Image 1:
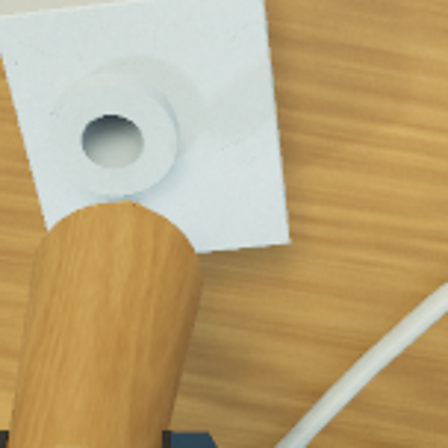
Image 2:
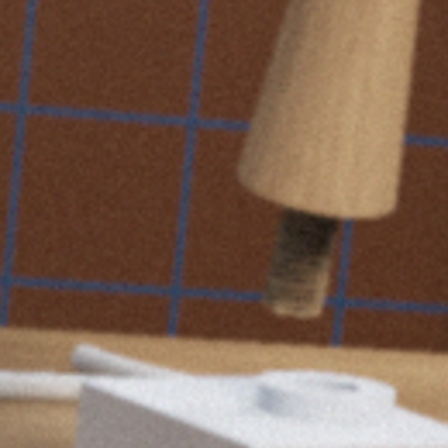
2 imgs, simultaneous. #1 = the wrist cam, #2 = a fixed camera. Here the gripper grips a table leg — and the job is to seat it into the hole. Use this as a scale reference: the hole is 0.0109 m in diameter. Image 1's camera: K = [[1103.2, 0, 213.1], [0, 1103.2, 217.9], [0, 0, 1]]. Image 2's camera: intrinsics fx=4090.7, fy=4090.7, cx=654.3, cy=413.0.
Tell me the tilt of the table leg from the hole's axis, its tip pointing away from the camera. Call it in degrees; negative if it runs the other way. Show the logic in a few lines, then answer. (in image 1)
If it were straight, the table leg would be seen about 36° from end-on
It's seen about 24° from end-on
Its rear end leans 36 - 24 = 12° towards the camera, so its tip points away from the camera
So: +12

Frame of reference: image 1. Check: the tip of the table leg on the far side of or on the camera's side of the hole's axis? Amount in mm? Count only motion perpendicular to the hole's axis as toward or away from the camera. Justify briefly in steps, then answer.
Image 1: tip at (127, 226), hole at (112, 142)
Image 2: tip at (291, 306), hole at (326, 385)
Let g be the gap along the axis, d the offset away from image 1's camera, and s the offset to the right in image 1
s ≈ 4.3 mm
In image 1 it looks 13.6 mm out along the axis: 0.53 g + 0.85 d - 0.02 s = 13.6
In image 2 it looks 12.2 mm out along the axis: 0.99 g + 0.16 d - 0.05 s = 12.2
Solving: g = 11.1 mm, d = 9.2 mm
So: far side, 9.2 mm

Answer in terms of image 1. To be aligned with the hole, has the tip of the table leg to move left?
yes

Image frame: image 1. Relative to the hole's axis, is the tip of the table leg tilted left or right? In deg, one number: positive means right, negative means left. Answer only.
+2
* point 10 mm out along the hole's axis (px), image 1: (108, 174)
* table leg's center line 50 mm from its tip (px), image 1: (97, 386)
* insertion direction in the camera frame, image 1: [0.00, -0.58, 0.82]
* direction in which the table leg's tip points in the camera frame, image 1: [0.01, -0.40, 0.92]
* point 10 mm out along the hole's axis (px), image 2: (332, 324)
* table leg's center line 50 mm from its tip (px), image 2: (352, 14)
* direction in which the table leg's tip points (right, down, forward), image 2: [-0.22, 0.92, 0.33]
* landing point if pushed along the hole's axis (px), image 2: (284, 373)
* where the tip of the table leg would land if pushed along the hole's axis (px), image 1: (131, 189)

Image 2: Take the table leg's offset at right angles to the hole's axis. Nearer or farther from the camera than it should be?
farther
